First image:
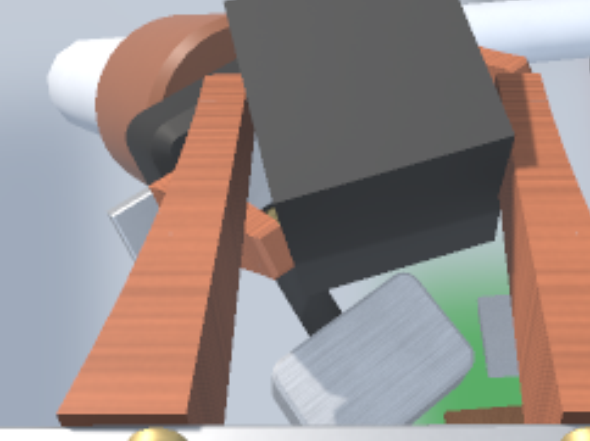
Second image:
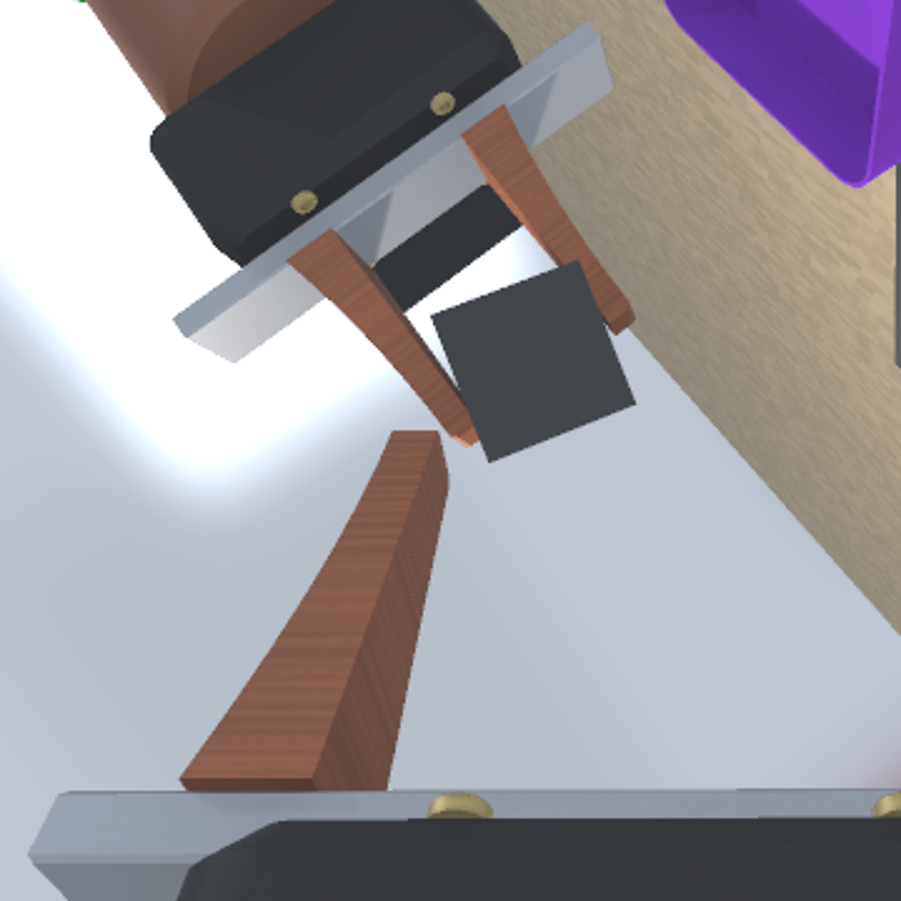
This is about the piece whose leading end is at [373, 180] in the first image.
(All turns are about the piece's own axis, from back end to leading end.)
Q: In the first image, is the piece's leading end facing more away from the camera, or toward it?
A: away
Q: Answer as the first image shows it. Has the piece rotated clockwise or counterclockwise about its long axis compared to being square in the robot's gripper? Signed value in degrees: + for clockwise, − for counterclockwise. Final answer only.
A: -16
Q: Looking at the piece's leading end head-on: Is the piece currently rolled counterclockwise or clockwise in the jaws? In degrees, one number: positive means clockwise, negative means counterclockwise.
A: 16
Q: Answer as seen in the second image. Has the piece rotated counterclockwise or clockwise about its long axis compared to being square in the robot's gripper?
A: clockwise
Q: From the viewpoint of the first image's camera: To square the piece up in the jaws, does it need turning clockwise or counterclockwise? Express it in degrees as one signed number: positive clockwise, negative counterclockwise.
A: 16
